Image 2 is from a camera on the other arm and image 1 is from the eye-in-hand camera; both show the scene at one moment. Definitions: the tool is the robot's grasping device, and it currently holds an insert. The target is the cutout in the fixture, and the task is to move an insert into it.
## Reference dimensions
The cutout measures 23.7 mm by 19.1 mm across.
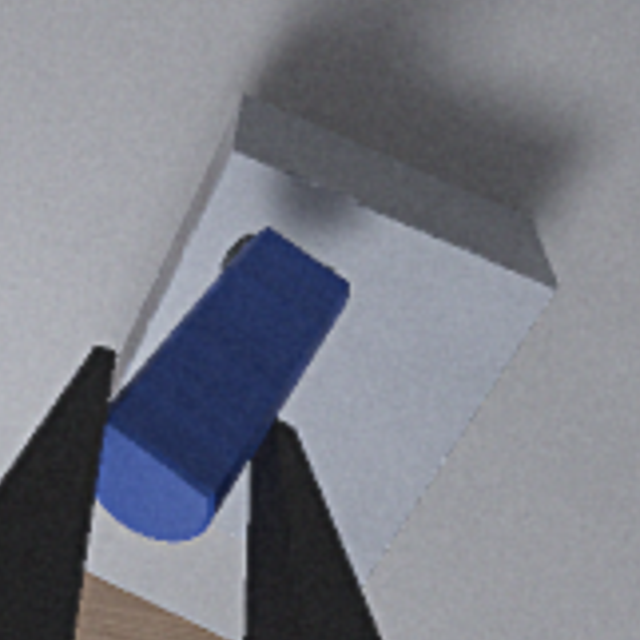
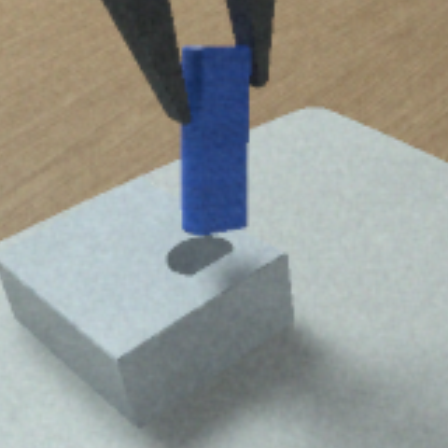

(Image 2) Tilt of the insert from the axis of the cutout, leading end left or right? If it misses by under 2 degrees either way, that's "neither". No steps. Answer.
left
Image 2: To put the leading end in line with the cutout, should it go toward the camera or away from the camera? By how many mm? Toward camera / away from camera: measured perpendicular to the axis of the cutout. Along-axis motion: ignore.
away, 8.4 mm
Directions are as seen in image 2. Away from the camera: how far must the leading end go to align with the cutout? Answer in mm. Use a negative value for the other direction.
+8.4
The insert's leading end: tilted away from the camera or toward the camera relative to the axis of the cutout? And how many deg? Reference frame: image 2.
toward, 18 degrees
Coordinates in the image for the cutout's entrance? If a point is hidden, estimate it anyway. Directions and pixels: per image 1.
(278, 279)
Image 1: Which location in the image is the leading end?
(296, 274)
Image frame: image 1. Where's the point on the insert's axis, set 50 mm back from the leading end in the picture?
(170, 445)
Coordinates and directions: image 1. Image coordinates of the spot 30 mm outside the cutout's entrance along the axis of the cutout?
(271, 368)
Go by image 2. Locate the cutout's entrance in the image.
(200, 255)
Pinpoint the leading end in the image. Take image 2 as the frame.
(214, 228)
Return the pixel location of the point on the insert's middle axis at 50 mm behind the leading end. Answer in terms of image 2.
(215, 72)
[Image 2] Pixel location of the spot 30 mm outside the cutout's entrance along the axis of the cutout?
(186, 178)
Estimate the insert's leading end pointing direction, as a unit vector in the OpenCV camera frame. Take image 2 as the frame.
[-0.04, 0.93, 0.37]
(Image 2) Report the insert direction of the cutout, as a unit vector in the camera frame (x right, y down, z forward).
[0.05, 0.75, 0.65]
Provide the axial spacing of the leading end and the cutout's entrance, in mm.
14.6 mm
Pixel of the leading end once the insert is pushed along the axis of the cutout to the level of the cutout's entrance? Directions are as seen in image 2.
(220, 265)
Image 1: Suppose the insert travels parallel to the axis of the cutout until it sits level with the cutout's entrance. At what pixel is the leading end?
(297, 237)
